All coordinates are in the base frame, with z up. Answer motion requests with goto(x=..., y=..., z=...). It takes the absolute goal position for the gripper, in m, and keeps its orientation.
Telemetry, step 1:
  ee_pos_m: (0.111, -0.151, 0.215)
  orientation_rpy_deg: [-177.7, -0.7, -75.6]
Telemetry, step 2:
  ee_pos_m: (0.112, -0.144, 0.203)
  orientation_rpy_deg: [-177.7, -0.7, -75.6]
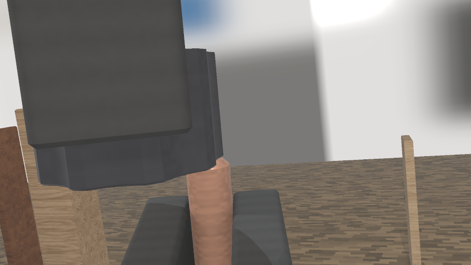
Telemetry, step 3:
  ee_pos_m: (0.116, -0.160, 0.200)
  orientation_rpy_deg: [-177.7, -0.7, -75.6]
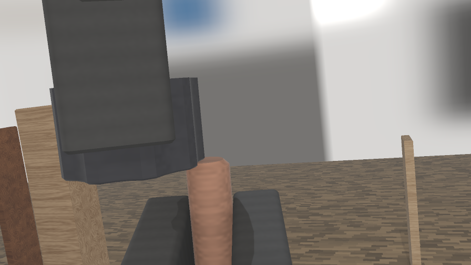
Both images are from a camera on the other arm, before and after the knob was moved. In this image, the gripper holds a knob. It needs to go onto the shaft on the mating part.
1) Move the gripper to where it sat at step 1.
goto(x=0.111, y=-0.151, z=0.215)

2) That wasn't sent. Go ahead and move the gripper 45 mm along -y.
goto(x=0.116, y=-0.205, z=0.200)
